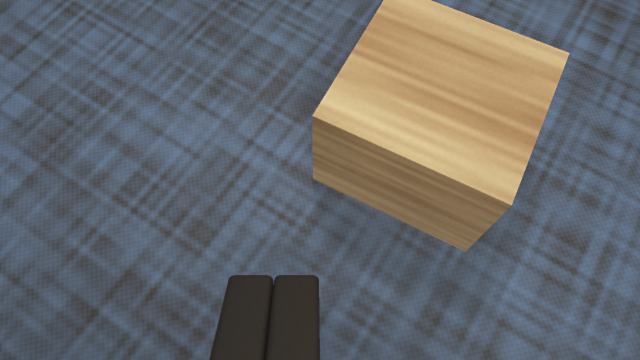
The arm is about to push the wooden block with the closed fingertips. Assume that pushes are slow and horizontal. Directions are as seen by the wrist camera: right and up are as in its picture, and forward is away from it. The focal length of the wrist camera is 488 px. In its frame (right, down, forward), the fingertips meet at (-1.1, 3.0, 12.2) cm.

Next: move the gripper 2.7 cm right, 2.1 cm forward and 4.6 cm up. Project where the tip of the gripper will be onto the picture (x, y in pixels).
(374, 125)

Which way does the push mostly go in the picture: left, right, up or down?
up

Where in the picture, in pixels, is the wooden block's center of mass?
(429, 121)

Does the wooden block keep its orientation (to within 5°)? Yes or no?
No

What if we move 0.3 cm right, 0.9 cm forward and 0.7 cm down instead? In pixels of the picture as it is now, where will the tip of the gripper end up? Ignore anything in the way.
(287, 315)

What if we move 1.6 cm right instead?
(340, 299)

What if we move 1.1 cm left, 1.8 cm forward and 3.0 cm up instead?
(243, 180)
